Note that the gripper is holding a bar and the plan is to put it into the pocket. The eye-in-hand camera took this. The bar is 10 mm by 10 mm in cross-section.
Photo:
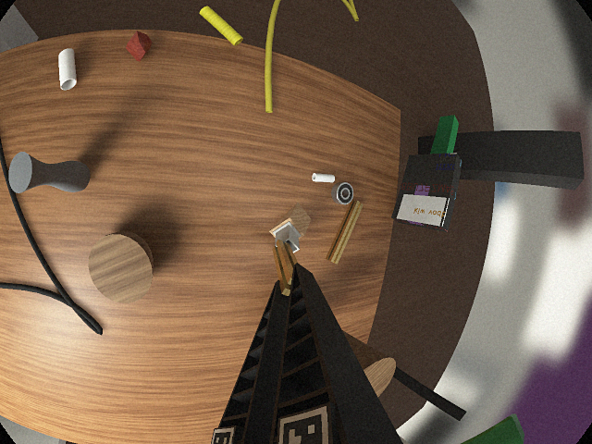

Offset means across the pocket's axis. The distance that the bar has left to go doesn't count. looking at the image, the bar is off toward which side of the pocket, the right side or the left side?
the left side

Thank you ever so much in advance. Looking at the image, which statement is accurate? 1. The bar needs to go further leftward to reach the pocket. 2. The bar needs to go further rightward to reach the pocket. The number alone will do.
2

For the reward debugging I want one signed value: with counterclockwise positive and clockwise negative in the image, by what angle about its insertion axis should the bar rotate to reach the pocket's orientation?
-25°

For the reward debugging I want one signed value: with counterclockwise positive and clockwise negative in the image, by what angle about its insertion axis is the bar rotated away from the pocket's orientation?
25°

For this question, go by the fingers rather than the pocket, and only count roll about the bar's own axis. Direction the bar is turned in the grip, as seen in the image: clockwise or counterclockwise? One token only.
counterclockwise

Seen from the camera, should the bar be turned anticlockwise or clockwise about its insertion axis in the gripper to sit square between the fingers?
Clockwise

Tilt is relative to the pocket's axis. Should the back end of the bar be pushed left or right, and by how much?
Left, 6°

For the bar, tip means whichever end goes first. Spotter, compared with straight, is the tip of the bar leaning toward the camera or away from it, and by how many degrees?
Away from the camera, 18°

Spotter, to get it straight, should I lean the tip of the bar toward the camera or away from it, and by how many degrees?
Toward the camera, 18°

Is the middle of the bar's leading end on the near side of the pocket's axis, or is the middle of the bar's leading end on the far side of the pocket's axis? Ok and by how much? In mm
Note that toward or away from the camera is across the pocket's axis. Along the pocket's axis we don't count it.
near side, 4.1 mm

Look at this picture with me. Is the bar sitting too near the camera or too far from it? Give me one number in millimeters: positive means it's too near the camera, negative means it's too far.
+4.1 mm

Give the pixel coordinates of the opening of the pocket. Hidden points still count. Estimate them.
[287, 248]

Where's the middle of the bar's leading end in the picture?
[280, 246]

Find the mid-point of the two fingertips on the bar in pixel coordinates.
[293, 278]

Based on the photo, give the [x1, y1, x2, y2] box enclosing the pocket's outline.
[277, 239, 297, 255]

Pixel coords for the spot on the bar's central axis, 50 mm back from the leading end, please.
[289, 272]

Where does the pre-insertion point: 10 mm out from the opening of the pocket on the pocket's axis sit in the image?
[287, 255]

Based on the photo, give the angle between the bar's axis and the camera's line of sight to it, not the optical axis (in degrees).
19°

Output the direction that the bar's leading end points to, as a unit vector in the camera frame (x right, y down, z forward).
[-0.16, -0.19, 0.97]

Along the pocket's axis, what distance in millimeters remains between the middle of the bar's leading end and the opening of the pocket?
4.0 mm

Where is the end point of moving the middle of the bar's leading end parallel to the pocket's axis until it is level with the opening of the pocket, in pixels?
[280, 244]
